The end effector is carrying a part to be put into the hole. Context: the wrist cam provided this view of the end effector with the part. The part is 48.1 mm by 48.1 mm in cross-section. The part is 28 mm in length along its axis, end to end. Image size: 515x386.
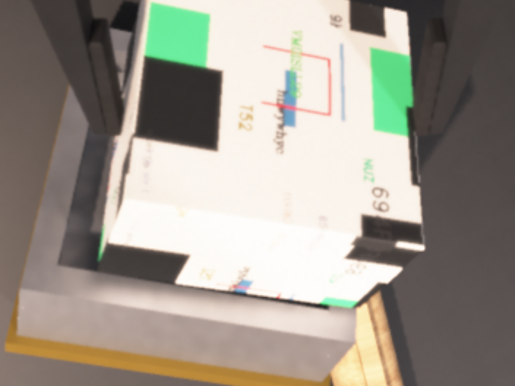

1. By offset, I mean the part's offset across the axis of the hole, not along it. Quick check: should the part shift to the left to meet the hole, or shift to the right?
It should shift to the left.
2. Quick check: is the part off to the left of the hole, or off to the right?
It's off to the right.
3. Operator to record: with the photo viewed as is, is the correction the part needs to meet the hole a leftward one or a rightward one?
Leftward
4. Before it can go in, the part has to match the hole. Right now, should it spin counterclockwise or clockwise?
clockwise
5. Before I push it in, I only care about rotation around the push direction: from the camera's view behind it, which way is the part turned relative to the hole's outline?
Counterclockwise
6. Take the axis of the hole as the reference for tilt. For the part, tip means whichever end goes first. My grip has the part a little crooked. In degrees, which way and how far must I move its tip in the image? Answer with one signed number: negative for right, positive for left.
-4°
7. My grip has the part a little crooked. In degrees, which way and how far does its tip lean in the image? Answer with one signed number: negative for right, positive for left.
4°
